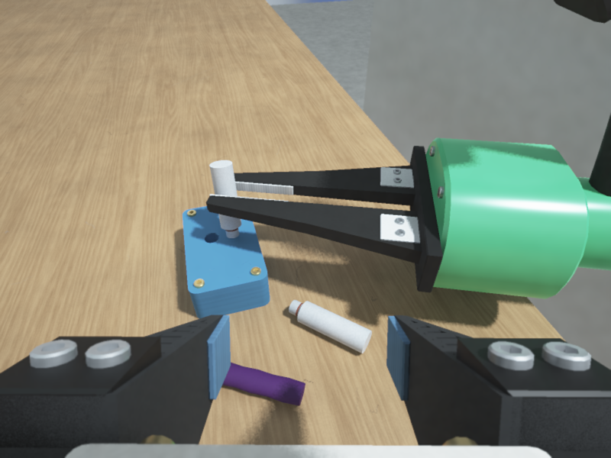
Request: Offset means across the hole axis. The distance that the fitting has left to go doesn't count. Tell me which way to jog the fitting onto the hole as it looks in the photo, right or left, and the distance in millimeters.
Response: Left, 11 millimeters
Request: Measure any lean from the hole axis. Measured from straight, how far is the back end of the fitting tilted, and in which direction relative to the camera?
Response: 12°, away from the camera
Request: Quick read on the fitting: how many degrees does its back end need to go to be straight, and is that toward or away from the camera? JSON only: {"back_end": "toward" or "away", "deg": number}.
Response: {"back_end": "toward", "deg": 12}
